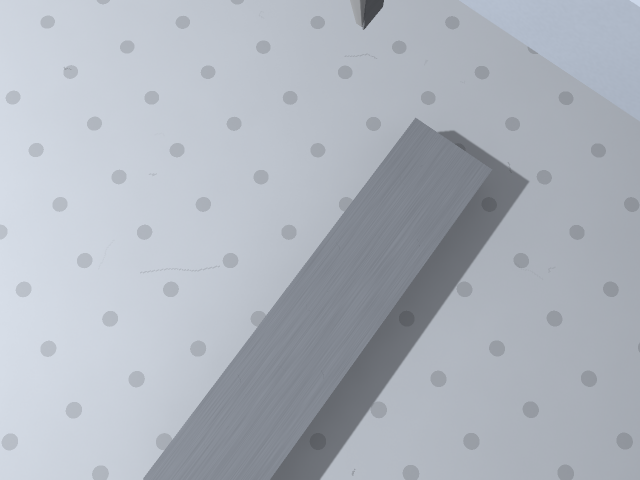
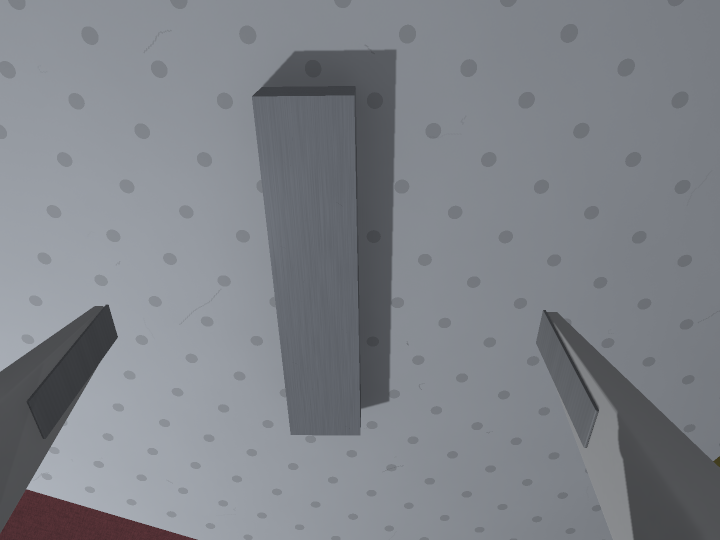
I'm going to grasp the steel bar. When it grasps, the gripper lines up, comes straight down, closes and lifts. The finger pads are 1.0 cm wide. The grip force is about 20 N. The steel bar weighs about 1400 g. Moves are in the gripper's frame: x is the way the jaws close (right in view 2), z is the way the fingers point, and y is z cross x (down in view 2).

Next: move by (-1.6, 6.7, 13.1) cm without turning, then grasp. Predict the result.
It's held firmly, and lifts cleanly.
